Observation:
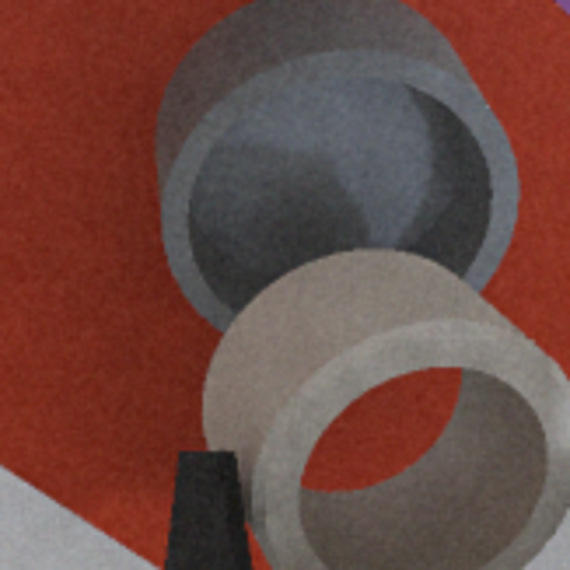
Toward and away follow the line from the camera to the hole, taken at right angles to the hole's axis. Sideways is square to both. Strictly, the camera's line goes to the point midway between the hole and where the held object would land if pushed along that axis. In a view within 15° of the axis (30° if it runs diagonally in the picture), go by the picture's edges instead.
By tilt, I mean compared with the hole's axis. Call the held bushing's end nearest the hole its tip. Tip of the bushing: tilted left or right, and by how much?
Left by 13°
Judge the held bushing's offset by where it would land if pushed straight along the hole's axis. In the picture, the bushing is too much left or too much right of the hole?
Too much left
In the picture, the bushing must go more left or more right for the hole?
More right
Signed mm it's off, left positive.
3.7 mm
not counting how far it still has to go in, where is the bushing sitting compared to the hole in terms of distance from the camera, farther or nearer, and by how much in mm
farther, 9.1 mm
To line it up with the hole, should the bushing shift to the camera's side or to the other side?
the camera's side
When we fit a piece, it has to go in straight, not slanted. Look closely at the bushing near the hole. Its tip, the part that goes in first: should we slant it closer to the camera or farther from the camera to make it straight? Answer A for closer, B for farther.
A
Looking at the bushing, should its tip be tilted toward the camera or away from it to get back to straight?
toward
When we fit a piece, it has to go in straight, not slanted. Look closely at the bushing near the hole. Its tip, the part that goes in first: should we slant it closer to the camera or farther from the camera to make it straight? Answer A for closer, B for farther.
A
